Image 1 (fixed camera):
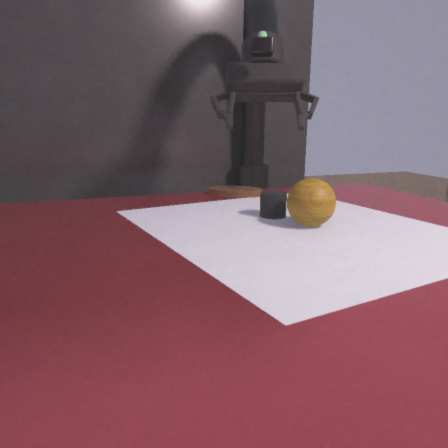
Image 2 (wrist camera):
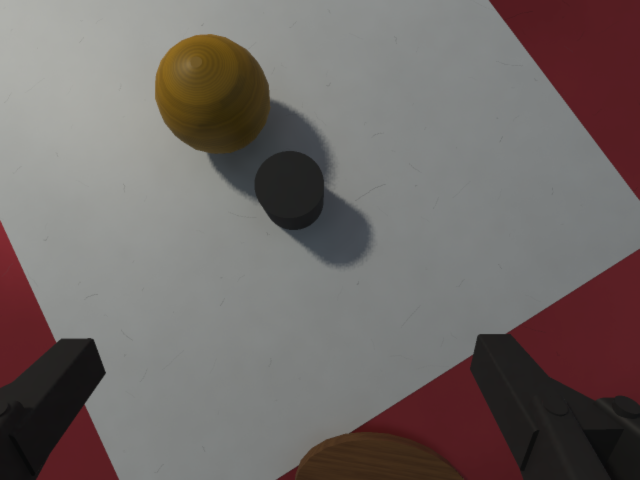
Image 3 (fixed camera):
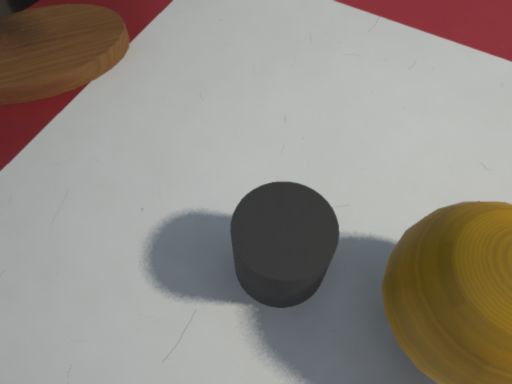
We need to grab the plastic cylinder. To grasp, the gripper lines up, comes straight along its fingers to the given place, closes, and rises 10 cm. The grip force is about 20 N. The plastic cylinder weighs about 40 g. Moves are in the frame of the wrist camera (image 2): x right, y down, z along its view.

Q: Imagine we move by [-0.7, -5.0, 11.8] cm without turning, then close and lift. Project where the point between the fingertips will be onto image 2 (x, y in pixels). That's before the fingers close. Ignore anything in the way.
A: [293, 211]

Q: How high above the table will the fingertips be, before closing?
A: 1.9 cm

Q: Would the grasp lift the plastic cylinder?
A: Yes

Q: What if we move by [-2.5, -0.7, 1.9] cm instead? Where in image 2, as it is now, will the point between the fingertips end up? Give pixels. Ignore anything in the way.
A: [216, 316]

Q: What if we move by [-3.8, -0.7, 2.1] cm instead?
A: [182, 314]
